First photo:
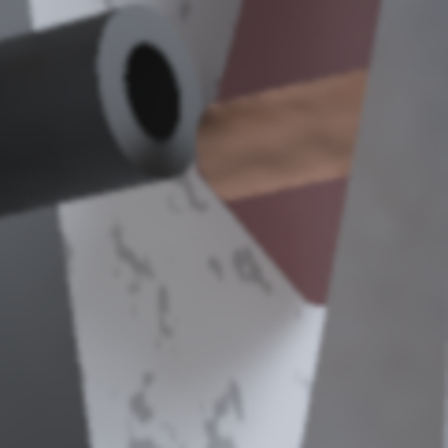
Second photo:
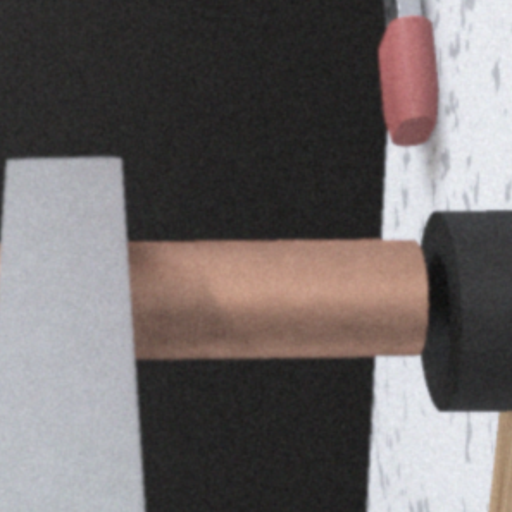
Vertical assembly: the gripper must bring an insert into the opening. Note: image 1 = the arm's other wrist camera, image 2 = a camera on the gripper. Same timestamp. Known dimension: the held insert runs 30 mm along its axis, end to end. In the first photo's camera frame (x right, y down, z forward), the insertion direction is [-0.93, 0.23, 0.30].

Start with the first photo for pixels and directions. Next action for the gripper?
Move the insert 6.3 mm toward the top of the picture and 3.3 mm nearer to the camera. Then slide it straight in.
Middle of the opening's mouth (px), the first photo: (153, 91)
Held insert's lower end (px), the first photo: (222, 151)
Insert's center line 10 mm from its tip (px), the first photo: (327, 128)
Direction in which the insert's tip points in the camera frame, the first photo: [-0.93, 0.23, 0.29]
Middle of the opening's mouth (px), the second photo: (437, 311)
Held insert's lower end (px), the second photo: (414, 297)
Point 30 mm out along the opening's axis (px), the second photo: (36, 316)
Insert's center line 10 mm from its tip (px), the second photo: (272, 299)
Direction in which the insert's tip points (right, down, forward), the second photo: [1.00, -0.01, -0.01]
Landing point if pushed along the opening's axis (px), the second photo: (459, 297)
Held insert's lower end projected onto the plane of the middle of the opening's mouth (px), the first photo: (190, 159)
